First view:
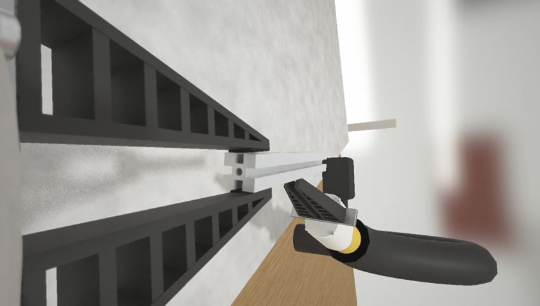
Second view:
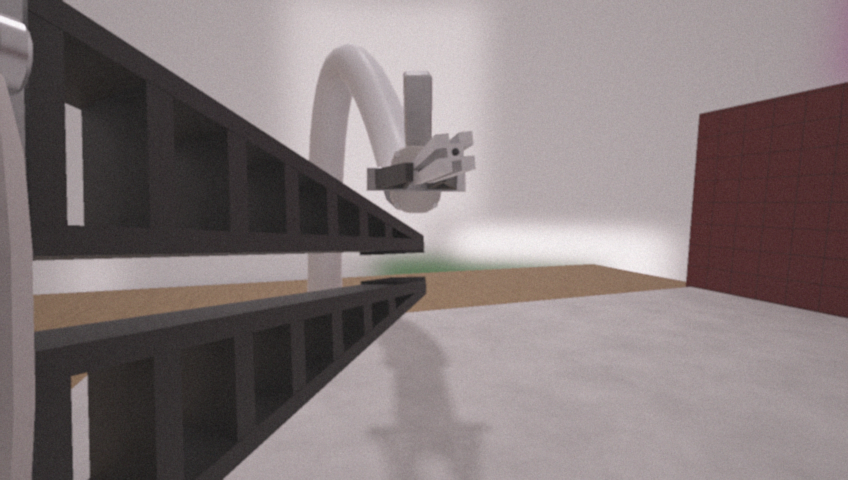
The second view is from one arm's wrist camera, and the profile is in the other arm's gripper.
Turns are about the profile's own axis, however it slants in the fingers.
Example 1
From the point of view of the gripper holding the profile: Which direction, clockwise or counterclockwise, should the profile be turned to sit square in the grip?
Counterclockwise
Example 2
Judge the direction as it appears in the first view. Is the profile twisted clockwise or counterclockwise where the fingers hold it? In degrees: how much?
Clockwise, 7°
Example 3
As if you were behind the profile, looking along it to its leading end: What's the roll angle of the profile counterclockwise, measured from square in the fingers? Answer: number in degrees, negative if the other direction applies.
-7
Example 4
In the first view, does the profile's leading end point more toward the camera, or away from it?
Away
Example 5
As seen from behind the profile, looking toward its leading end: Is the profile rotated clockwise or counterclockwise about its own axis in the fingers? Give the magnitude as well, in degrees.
Clockwise, 7°
